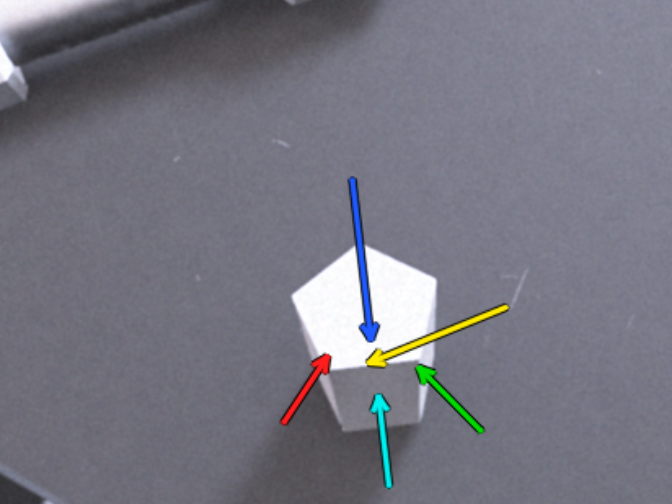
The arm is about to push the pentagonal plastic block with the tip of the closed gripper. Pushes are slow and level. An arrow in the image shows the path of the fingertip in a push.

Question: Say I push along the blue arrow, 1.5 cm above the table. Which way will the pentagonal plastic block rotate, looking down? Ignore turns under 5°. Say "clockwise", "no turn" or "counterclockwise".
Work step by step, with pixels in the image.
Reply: The push goes from (352, 179) to (370, 338).
In the image, it goes mostly down.
The center of mass is at (372, 347). Projected to the push's height, it's at (373, 358).
The push's line passes through the center of mass.
Pushing down, through the center of mass, slides it with almost no turn.
Answer: no turn
